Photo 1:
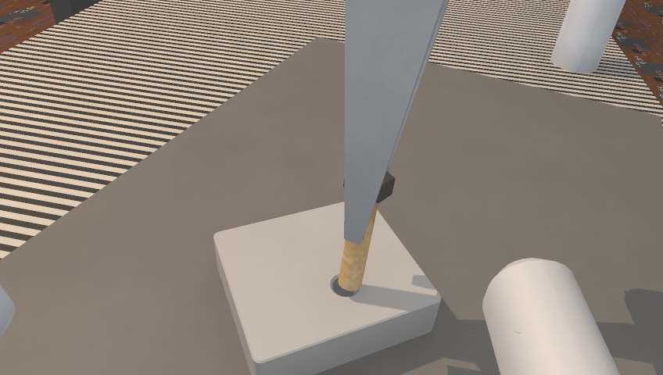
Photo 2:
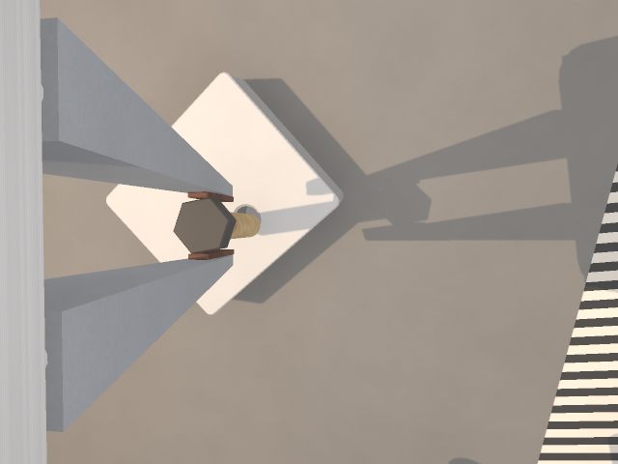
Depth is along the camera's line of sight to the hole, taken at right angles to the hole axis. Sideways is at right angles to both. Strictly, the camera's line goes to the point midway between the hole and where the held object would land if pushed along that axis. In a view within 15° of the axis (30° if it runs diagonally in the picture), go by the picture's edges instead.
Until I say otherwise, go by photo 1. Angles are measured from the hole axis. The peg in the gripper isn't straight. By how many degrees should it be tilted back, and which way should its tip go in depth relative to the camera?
10°, tip away from the camera
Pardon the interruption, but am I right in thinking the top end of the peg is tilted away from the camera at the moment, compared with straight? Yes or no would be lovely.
Yes
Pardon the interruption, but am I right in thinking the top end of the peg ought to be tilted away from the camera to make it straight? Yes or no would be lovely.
No
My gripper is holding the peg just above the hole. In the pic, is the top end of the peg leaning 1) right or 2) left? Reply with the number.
1
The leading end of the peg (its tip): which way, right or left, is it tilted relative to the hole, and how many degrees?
Left, 3°
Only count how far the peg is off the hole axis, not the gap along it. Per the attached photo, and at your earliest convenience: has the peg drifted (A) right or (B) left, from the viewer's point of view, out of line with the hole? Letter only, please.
A
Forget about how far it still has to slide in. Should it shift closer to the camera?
No
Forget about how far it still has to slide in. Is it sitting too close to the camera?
Yes
